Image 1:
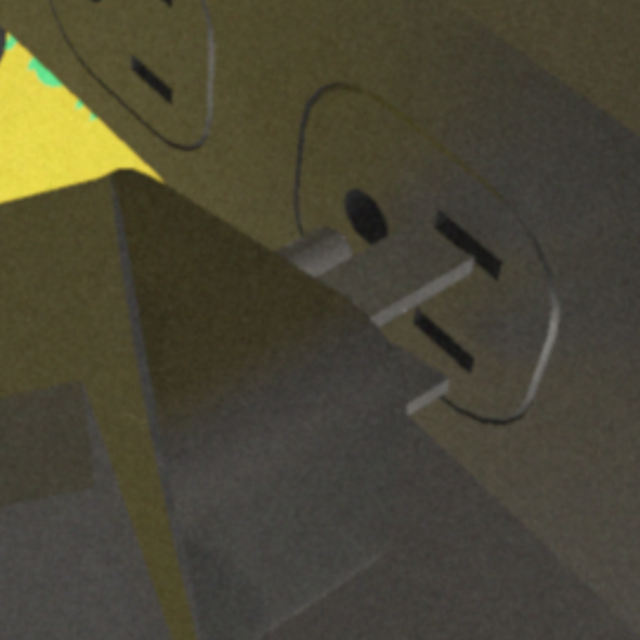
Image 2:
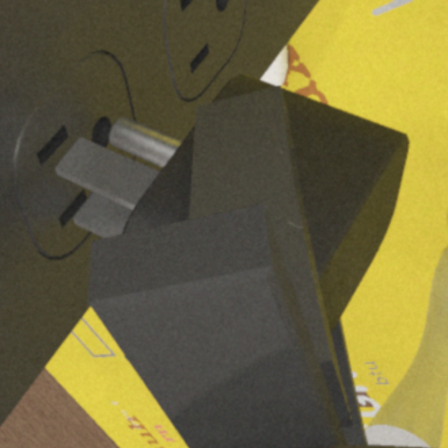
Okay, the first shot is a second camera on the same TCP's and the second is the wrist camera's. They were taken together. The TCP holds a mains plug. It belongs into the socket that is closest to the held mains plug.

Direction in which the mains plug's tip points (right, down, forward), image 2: [-0.83, -0.40, 0.38]
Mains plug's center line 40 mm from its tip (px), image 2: (336, 265)
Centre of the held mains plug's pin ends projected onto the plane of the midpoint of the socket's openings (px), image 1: (411, 264)
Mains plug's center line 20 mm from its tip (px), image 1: (209, 380)

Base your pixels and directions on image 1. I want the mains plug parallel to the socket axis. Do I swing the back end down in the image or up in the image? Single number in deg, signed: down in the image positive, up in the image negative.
1

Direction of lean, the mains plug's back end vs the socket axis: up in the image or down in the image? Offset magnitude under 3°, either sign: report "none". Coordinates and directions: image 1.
none
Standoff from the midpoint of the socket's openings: 0.27 cm

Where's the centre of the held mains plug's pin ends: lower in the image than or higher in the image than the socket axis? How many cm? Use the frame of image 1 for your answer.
Lower, 0.04 cm
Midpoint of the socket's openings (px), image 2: (81, 156)
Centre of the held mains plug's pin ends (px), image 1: (386, 279)

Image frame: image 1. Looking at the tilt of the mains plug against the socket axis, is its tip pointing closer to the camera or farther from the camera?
Farther

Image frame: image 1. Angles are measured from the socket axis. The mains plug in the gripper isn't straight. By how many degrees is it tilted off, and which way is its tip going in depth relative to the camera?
10°, tip away from the camera
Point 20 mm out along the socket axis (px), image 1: (222, 372)

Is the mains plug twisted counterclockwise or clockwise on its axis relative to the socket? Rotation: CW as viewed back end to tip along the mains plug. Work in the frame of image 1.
Counterclockwise

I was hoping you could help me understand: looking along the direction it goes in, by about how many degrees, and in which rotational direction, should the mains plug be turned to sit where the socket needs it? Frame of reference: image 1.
9° clockwise
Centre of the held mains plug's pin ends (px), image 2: (94, 156)
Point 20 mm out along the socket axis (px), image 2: (195, 185)
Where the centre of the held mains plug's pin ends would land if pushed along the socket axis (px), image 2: (80, 153)

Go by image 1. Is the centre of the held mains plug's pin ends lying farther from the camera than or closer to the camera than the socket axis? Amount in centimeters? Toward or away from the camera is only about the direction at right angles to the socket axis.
Farther, 0.06 cm

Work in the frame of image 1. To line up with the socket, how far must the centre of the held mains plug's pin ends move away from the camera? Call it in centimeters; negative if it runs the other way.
-0.06
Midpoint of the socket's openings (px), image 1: (412, 257)
